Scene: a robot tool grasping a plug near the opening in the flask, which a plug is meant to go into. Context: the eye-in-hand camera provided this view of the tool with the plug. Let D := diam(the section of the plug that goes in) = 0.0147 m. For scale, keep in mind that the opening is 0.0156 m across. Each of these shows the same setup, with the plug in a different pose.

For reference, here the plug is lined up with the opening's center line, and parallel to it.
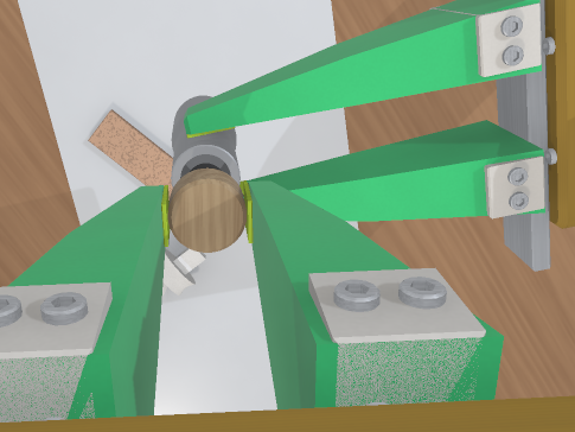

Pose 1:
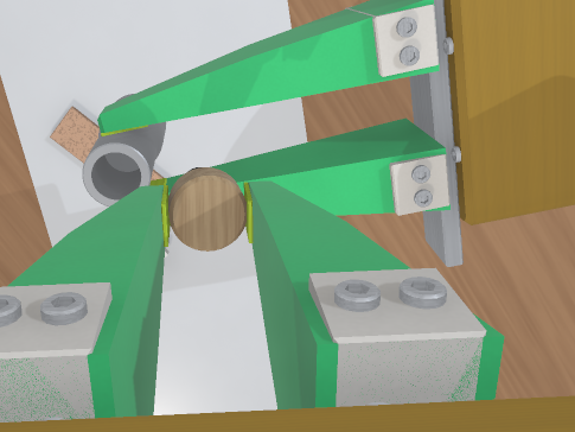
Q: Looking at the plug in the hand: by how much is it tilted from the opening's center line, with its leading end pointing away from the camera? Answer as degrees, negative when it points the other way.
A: +5.0
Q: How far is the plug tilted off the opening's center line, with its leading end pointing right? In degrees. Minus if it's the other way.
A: -3.1
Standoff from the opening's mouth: 7.4 mm

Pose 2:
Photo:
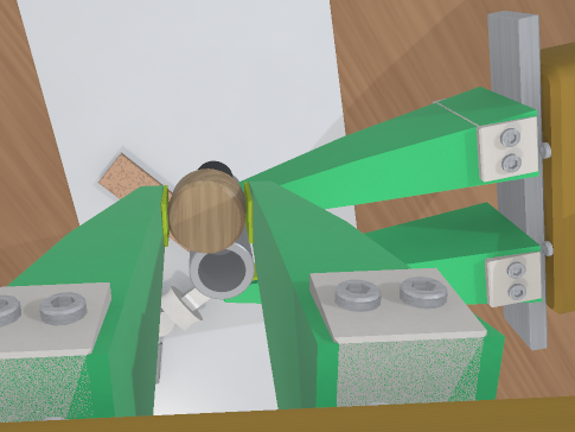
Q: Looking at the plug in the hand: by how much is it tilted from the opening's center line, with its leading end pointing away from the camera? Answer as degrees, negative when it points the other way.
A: -1.9
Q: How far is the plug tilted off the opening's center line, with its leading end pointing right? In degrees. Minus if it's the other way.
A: +6.0
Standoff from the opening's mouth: 3.0 mm

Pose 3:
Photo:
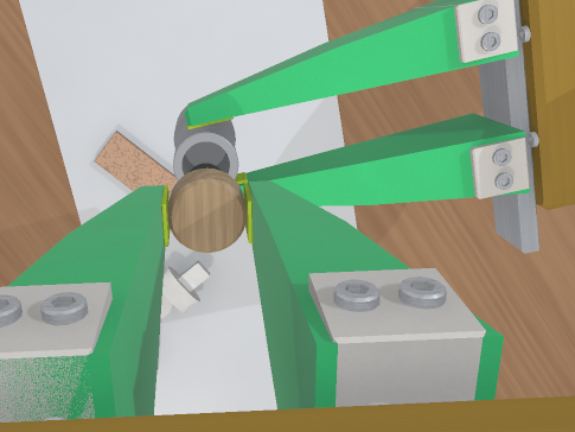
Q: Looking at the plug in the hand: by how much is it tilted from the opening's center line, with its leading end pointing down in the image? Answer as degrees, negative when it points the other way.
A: -3.8
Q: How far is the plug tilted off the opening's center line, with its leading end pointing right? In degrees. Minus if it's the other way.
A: -0.2
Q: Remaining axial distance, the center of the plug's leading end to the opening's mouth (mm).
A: Unclear from nearly end-on: roughly 0 to 22 mm. A side view would settle it.

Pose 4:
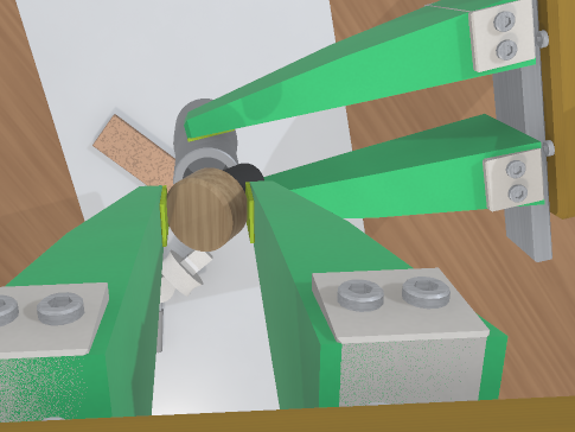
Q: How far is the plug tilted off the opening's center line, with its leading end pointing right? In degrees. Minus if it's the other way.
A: +29.9
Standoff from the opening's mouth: 8.0 mm
